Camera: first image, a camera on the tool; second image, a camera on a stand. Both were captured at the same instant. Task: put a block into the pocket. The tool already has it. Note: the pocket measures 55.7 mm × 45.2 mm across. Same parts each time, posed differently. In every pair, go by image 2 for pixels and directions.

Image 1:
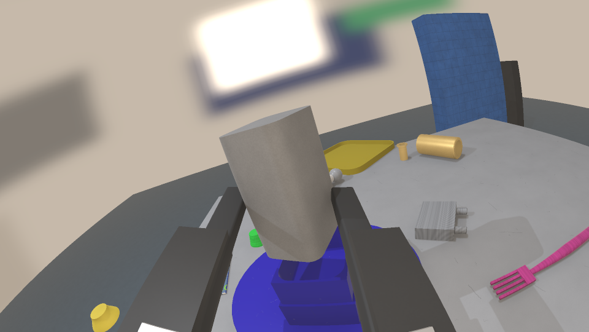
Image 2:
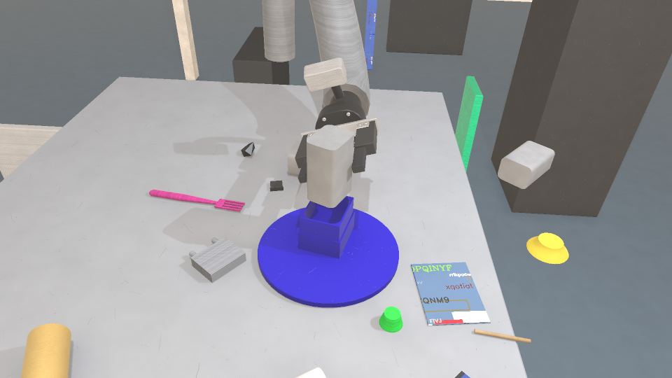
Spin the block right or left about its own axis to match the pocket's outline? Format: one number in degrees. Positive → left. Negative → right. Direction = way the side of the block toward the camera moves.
-13
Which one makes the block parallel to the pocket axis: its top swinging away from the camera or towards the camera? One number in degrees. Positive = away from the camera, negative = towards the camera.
0
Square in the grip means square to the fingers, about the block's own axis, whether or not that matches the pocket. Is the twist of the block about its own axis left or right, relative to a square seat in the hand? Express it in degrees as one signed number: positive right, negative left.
-26
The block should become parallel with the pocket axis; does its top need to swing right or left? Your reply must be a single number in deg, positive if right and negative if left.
0
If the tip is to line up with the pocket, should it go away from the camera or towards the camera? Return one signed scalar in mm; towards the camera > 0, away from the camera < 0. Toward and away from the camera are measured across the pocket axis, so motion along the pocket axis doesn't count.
3.8
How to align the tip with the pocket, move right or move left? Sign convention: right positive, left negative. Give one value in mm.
-2.1
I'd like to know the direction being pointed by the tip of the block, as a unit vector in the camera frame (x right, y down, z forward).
[-0.03, 0.81, 0.59]

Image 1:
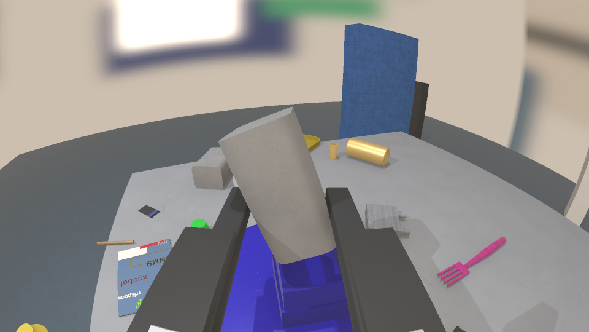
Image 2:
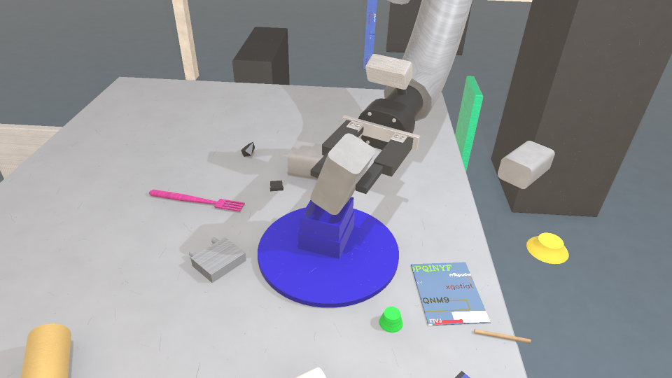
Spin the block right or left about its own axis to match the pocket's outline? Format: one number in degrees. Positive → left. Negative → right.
-10
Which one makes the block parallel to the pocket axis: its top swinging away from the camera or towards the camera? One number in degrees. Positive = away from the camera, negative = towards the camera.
16
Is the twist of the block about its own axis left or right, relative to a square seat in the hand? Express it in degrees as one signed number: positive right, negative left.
-1
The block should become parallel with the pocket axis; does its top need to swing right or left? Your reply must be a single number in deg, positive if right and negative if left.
-15
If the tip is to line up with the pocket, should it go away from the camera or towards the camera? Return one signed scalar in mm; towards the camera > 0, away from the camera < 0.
-1.7
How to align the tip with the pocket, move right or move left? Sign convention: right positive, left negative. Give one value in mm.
-5.1
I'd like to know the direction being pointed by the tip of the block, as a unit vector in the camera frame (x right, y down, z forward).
[-0.28, 0.59, 0.76]

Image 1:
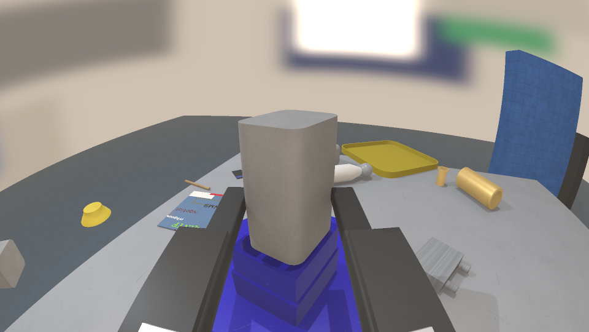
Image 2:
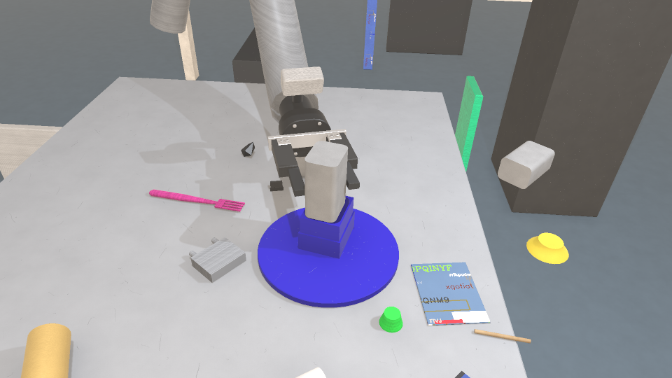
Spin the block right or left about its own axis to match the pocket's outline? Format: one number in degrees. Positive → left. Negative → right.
0
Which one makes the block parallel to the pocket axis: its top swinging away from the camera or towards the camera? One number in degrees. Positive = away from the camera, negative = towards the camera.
0
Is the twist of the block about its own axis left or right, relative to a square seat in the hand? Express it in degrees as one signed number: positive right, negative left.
-32
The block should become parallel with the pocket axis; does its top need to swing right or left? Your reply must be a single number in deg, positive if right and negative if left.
0
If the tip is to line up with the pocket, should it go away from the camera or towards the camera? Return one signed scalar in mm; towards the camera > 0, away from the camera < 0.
-1.6
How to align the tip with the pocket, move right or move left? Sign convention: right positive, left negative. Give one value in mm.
2.5
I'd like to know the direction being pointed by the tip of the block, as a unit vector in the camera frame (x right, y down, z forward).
[-0.03, 0.81, 0.59]
